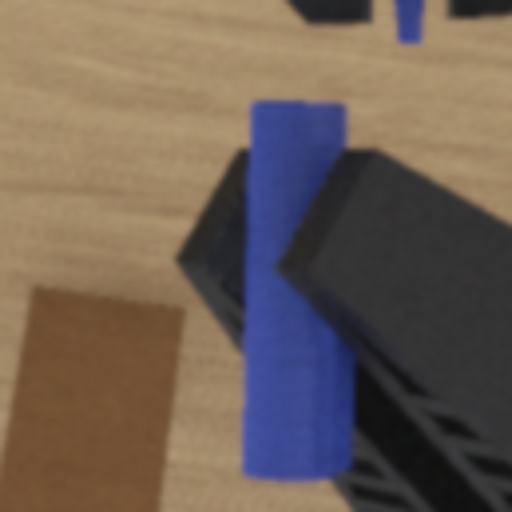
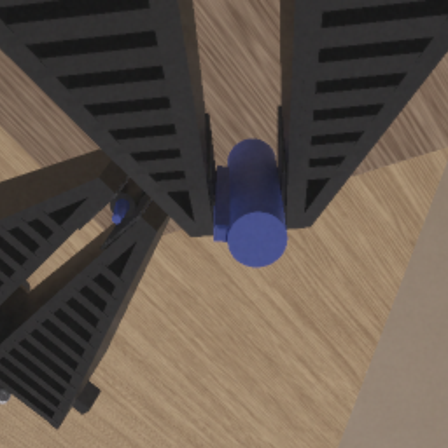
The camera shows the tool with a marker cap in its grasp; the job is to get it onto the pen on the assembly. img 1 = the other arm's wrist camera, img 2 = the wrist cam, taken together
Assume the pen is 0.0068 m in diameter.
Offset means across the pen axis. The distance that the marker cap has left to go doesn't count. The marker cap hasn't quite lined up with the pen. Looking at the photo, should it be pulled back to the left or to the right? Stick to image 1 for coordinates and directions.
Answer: It should be pulled back to the right.
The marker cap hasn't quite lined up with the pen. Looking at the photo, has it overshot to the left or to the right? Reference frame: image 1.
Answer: It has overshot to the left.
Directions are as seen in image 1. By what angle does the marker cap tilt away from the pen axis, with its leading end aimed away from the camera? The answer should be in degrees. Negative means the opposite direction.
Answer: 0
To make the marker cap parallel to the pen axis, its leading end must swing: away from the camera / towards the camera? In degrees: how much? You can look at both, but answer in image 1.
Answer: 0 deg
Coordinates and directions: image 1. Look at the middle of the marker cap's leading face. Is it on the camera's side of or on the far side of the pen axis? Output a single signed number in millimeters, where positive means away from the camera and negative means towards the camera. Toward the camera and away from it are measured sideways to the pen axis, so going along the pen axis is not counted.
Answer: +31.3
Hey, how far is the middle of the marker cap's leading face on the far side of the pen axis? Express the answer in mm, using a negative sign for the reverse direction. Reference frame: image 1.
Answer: +31.3
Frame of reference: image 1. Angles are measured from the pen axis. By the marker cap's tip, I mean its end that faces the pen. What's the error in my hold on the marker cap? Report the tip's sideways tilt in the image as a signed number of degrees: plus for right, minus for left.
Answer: 4°
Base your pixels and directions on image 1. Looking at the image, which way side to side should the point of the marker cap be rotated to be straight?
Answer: Left
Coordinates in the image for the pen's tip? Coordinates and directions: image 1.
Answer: (410, 42)
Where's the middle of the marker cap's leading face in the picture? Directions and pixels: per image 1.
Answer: (299, 102)
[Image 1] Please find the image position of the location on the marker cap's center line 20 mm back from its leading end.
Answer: (293, 297)
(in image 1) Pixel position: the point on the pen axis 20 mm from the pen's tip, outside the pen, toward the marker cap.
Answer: (417, 278)
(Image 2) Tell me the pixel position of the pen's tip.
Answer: (116, 219)
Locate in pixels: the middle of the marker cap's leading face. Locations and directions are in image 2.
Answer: (251, 162)
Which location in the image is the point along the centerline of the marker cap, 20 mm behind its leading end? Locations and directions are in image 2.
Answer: (254, 198)
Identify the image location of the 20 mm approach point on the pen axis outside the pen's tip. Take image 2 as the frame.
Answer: (100, 254)
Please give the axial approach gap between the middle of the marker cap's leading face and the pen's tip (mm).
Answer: 3.1
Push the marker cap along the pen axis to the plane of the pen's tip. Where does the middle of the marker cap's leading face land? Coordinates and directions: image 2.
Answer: (251, 158)
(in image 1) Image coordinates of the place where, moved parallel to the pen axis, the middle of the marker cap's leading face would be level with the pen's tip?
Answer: (298, 72)
